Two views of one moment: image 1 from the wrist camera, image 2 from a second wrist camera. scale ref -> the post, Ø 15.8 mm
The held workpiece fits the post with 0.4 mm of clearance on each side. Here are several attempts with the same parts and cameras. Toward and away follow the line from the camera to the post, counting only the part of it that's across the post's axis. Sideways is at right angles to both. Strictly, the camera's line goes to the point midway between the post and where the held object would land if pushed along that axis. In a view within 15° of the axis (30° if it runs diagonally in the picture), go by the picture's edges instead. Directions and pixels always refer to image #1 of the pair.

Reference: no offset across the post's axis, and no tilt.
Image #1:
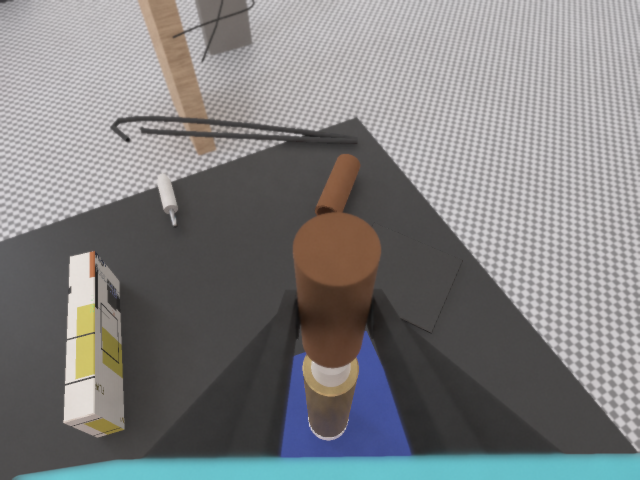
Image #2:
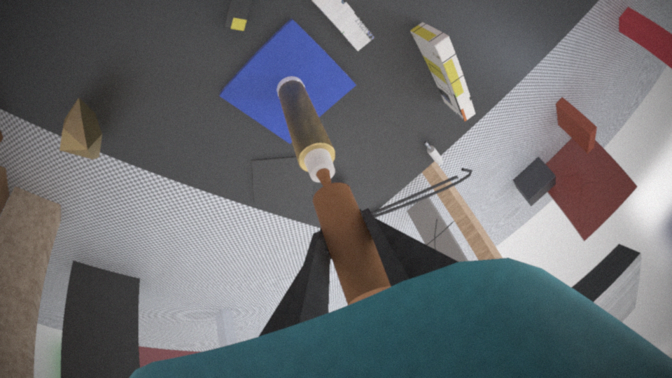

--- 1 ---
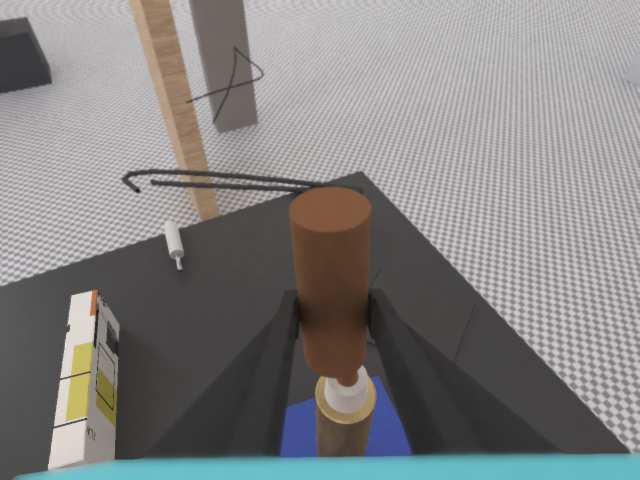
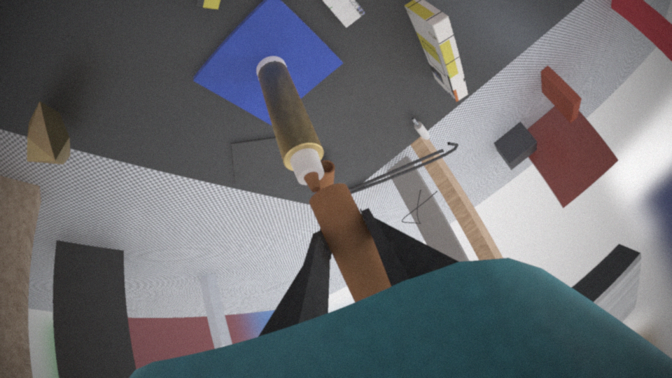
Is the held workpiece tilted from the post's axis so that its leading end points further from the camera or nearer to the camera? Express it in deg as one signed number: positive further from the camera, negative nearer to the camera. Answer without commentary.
-8

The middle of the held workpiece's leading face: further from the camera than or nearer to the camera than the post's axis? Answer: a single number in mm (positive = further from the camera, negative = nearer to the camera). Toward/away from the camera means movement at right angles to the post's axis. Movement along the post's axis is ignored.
2
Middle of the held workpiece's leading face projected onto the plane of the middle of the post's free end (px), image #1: (334, 358)

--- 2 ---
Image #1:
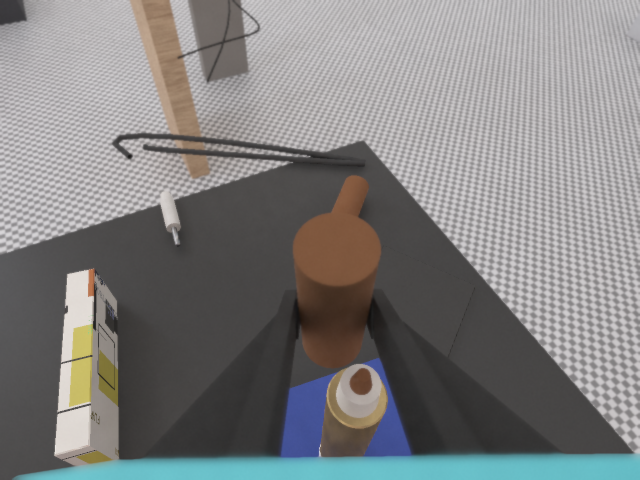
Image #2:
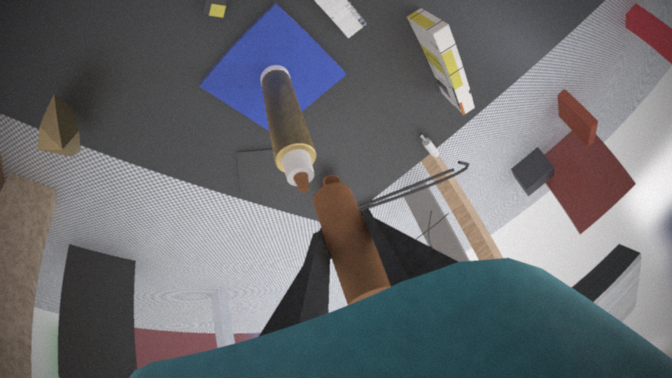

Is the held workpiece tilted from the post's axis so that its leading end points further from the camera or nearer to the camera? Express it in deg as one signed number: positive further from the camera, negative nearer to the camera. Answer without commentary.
4

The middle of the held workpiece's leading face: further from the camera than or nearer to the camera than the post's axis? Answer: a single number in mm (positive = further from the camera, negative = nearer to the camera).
9
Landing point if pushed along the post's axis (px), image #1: (331, 341)

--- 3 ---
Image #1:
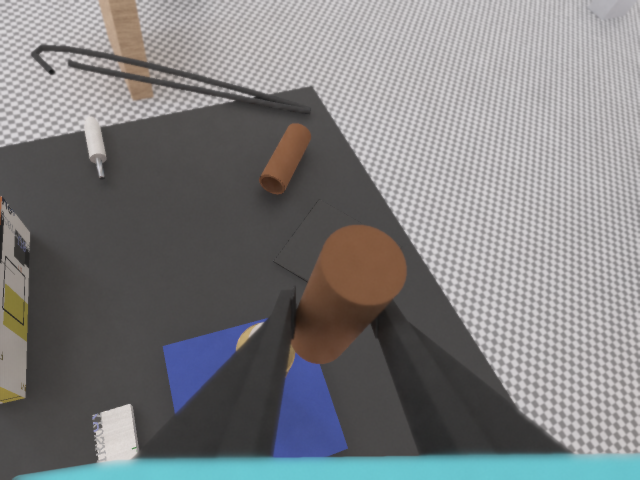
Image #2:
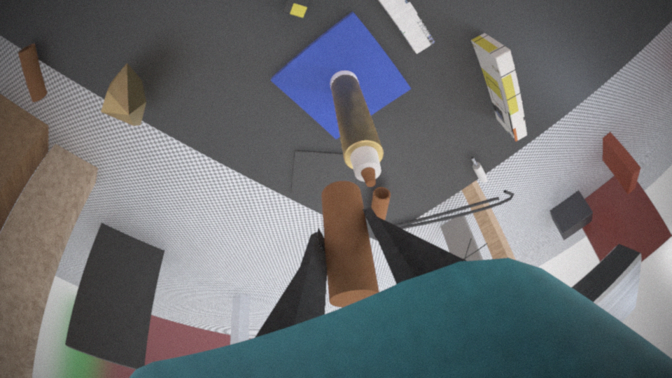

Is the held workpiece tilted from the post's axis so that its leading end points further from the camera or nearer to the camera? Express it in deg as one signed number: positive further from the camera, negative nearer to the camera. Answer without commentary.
1

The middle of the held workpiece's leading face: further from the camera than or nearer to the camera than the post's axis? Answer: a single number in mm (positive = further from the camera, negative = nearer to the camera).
6
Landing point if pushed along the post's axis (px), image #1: (318, 334)
